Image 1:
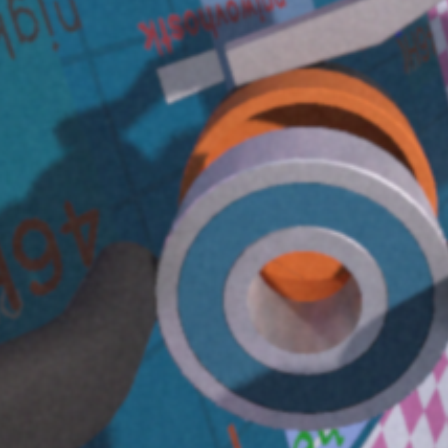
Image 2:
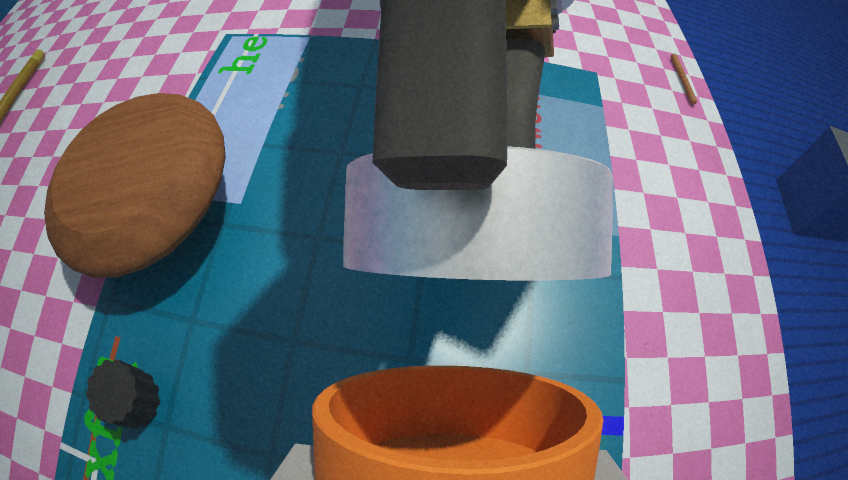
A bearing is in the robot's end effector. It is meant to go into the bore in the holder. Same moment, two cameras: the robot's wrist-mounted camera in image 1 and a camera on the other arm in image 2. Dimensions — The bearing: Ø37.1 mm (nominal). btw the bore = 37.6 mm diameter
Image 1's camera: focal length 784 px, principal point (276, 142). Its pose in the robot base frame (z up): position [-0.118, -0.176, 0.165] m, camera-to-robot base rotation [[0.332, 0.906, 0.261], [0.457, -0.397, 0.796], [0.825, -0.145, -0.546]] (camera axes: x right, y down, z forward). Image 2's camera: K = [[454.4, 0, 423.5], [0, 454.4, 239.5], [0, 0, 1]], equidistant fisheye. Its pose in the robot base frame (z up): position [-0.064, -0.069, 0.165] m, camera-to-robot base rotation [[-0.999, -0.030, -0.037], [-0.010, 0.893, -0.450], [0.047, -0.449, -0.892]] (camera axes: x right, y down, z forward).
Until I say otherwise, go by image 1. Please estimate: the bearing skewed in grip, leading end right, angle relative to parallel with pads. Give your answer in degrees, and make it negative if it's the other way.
0
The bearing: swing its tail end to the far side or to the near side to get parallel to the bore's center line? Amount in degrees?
0°
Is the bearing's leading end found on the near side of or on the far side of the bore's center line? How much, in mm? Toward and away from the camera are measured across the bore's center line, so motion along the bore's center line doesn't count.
1.8 mm to the near side
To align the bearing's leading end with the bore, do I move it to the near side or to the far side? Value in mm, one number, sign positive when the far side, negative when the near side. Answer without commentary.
1.8
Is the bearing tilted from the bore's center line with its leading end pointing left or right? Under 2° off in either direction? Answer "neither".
neither
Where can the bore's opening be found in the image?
(306, 214)
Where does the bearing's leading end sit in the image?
(305, 256)
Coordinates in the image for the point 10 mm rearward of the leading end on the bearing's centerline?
(304, 289)
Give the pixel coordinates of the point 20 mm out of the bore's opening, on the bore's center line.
(306, 268)
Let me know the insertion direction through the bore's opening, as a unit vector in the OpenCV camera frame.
[0.04, -0.29, 0.96]
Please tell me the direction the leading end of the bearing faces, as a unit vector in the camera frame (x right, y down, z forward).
[0.04, -0.29, 0.96]
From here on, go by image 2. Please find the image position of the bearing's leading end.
(476, 269)
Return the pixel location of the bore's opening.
(458, 402)
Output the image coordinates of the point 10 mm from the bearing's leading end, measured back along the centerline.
(478, 197)
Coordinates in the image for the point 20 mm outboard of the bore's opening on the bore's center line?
(464, 267)
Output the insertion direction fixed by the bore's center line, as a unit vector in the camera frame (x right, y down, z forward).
[-0.03, 1.00, 0.00]
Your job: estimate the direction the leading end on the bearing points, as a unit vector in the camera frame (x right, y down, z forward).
[-0.03, 1.00, 0.00]
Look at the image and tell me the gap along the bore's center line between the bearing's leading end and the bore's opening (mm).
19.8
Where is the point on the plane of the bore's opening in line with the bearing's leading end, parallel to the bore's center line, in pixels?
(470, 403)
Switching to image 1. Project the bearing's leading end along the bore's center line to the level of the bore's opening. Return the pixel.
(305, 203)
